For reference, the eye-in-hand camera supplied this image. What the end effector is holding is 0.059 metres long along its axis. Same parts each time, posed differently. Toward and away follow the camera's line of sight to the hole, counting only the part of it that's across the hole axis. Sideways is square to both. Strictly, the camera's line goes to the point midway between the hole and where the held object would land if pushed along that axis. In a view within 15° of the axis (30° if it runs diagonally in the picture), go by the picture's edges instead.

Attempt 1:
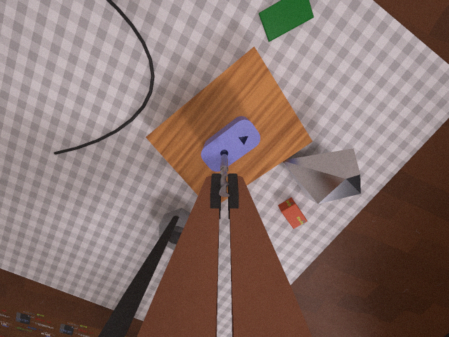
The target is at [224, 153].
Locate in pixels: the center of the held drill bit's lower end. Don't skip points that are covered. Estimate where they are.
[224, 157]

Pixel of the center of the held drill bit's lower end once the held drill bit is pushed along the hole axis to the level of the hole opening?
[224, 153]

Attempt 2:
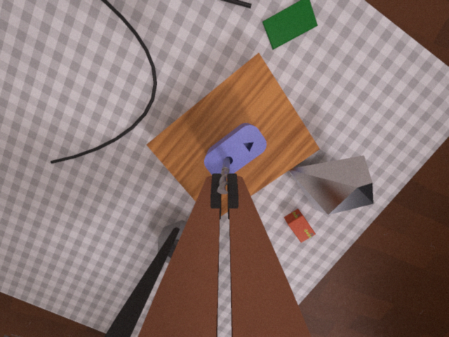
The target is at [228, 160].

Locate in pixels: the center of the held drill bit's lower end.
[226, 160]

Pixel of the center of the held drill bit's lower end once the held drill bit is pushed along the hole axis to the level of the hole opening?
[226, 160]

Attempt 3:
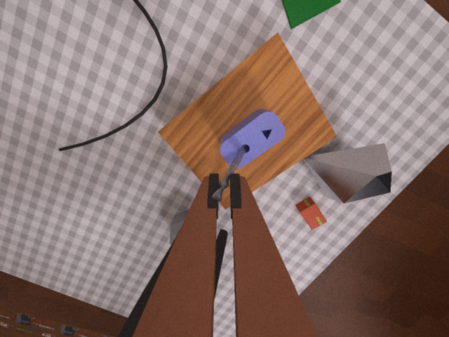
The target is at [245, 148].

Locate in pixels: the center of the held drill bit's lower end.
[242, 150]

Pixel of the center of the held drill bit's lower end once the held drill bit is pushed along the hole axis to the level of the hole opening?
[242, 150]

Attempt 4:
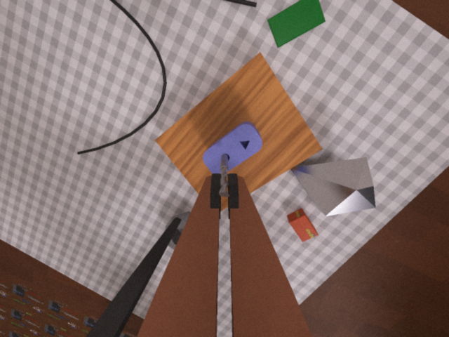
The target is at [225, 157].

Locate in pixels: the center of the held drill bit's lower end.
[224, 157]

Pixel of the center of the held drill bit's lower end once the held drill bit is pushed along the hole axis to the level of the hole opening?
[225, 154]

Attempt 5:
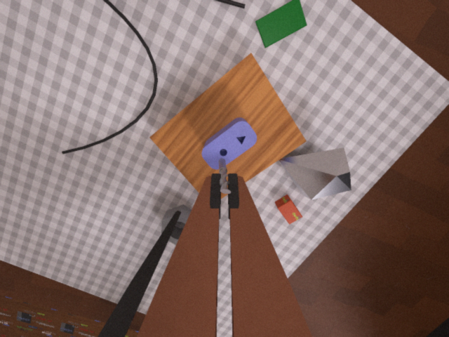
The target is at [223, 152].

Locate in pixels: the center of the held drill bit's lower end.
[221, 161]

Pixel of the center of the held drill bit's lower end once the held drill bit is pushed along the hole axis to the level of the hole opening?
[222, 153]

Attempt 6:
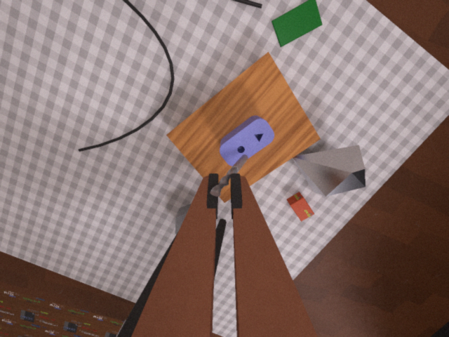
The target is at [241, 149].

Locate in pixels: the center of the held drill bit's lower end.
[244, 157]

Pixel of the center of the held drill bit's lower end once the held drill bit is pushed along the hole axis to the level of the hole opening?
[241, 148]

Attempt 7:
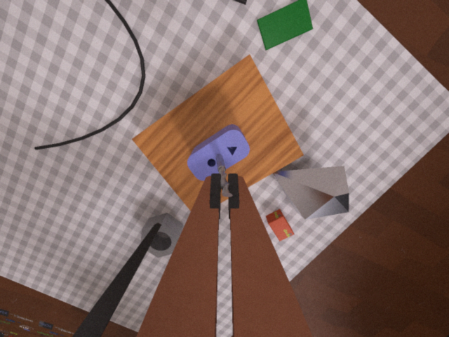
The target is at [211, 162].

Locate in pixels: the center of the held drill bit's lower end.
[219, 156]

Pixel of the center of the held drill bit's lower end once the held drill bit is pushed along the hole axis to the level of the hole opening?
[219, 156]
